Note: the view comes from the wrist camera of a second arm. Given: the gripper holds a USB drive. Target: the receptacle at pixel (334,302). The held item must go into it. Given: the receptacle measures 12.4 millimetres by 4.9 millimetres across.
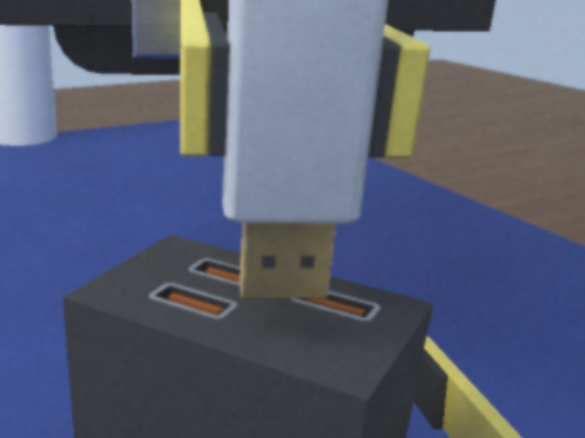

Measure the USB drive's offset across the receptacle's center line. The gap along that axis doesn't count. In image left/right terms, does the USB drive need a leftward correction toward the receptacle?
No
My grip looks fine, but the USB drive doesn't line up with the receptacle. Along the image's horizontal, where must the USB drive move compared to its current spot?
To the right of it.
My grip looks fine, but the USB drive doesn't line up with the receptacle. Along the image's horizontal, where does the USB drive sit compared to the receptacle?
To the left of it.
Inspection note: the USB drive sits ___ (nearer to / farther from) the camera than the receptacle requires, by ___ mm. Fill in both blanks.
Nearer to, 14.3 mm
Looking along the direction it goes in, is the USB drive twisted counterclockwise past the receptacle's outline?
Yes.
